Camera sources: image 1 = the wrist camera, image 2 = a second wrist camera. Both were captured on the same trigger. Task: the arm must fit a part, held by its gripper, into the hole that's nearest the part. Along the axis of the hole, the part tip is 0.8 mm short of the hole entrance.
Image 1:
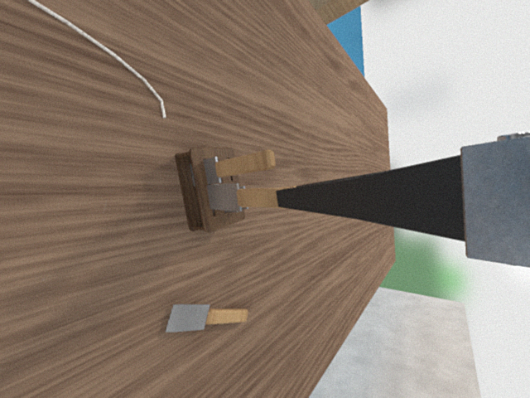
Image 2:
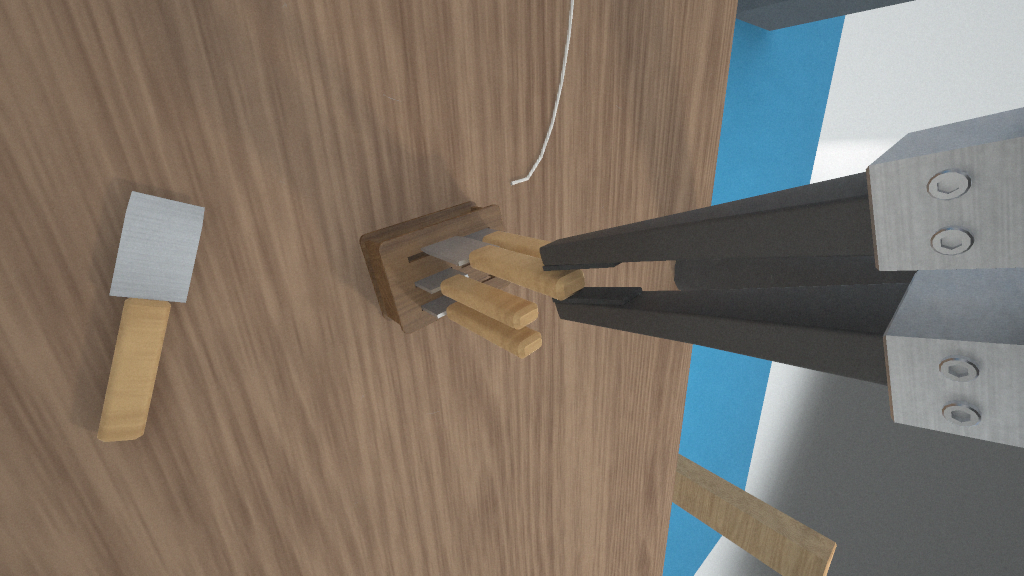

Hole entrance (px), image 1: (212, 203)
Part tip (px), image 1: (208, 196)
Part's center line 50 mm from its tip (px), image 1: (246, 197)
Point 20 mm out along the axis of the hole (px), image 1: (226, 203)
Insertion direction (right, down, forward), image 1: [-0.78, 0.04, 0.63]
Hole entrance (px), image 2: (428, 252)
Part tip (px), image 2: (439, 242)
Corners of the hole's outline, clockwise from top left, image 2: (407, 257), (446, 242), (448, 248), (409, 263)
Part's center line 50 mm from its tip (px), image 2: (490, 259)
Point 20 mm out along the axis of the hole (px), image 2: (447, 259)
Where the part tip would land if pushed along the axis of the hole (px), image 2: (438, 242)
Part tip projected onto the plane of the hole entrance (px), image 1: (208, 197)
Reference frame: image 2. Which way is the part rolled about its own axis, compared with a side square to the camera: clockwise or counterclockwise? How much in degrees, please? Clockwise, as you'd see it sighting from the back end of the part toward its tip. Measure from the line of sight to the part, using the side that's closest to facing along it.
Counterclockwise, 33.6°
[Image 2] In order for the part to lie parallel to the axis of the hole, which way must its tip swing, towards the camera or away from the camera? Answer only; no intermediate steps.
Towards
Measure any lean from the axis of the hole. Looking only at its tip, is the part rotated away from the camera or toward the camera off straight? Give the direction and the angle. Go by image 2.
Away from the camera, 3.4°
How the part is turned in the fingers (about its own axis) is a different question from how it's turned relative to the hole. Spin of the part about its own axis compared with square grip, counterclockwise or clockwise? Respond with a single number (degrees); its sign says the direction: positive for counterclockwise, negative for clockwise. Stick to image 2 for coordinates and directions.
-0.8
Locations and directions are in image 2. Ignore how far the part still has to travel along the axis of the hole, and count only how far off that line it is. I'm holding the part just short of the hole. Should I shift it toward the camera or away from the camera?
I should shift it toward the camera.
